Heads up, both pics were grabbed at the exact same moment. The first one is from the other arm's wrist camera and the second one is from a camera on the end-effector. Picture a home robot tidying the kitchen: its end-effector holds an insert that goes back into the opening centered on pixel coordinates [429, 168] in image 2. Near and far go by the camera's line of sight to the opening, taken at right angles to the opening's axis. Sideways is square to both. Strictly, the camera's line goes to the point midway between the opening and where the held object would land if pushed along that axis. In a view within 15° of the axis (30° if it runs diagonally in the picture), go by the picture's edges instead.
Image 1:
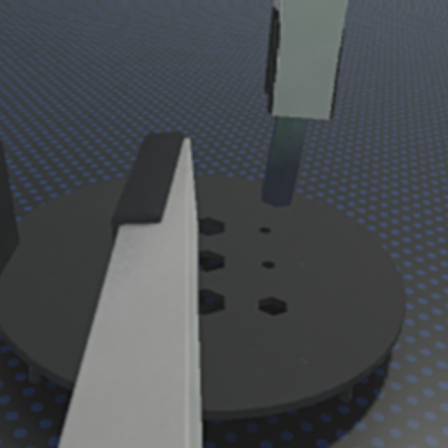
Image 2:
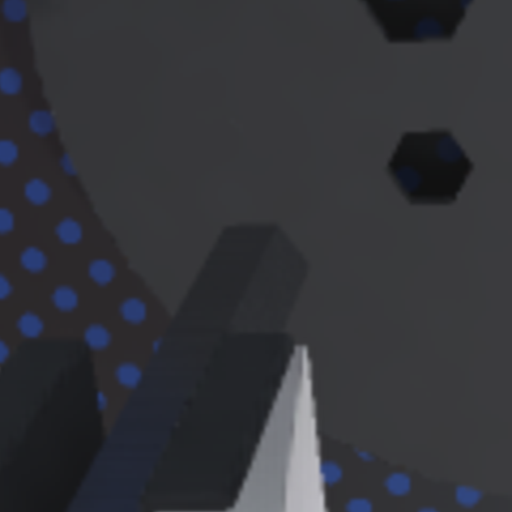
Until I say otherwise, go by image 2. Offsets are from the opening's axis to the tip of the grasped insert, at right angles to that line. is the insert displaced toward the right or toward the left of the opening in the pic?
toward the left

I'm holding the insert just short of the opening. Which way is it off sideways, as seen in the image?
Left.

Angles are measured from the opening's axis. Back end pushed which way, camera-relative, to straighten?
Toward the camera.

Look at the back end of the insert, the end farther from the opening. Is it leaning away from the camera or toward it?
Away
